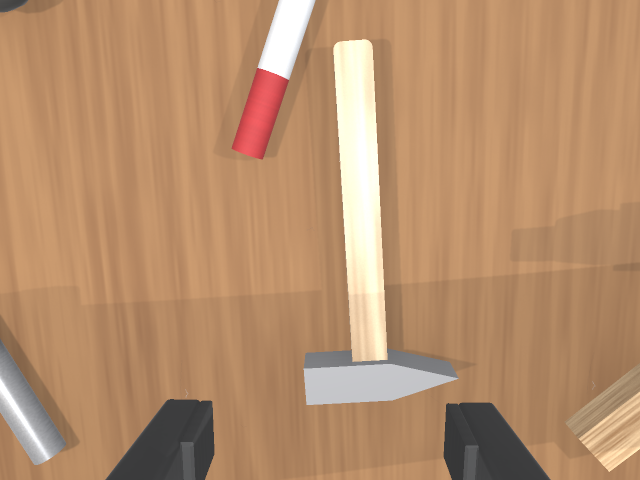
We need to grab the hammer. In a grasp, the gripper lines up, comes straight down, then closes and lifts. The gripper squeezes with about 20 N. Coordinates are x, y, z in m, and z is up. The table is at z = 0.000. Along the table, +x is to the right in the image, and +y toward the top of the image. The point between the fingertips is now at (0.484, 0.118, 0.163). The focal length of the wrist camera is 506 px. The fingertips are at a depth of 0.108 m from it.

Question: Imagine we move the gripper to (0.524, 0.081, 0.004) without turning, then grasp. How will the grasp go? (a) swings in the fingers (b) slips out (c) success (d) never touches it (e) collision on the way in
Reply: e
